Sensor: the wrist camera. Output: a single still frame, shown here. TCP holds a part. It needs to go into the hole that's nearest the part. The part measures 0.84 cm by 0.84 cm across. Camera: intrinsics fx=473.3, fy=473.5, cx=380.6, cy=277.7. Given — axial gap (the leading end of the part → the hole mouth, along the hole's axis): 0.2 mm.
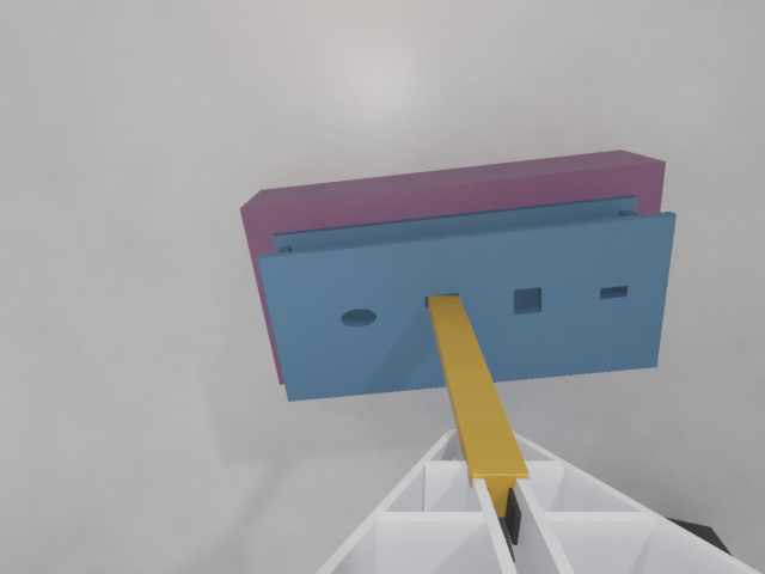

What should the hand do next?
Turn the part 6° anticlockwise, as seen from its back end. Then guide it straight in.
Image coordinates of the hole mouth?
(442, 309)
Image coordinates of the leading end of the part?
(442, 309)
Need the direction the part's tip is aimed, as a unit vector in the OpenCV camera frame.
[-0.01, -0.37, 0.93]
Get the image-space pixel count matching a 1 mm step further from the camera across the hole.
3.3
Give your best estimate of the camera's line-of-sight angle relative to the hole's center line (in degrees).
27°
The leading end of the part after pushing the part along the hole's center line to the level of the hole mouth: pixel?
(442, 309)
